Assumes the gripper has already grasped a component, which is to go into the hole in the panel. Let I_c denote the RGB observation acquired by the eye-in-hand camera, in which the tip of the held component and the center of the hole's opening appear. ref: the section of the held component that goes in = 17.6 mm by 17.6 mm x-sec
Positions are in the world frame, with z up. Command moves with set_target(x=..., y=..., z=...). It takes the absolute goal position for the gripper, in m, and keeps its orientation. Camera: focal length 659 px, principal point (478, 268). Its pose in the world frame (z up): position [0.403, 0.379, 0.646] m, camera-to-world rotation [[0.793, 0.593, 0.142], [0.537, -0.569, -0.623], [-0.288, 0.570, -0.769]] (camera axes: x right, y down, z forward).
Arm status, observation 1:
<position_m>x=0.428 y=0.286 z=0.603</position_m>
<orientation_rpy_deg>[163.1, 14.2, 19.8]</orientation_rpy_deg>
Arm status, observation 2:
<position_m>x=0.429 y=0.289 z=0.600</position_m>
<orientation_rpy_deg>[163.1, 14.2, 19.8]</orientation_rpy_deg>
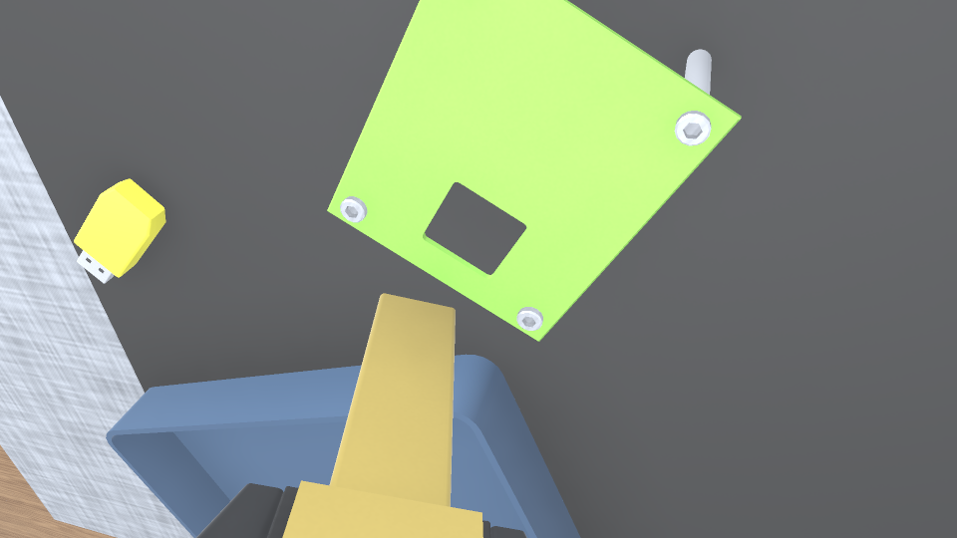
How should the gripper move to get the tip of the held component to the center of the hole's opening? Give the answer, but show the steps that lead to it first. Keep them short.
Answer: Now at x=0.429 y=0.289 z=0.600
Move by x=-0.004 y=0.029 z=-0.007
x: 0.429 - 0.004 = 0.425
y: 0.289 + 0.029 = 0.318
z: 0.600 - 0.007 = 0.593
=> set_target(x=0.425, y=0.318, z=0.593)
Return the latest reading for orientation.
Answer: [163.1, 14.2, 19.8]
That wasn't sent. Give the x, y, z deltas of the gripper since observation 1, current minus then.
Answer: x=0.001 y=0.003 z=-0.003
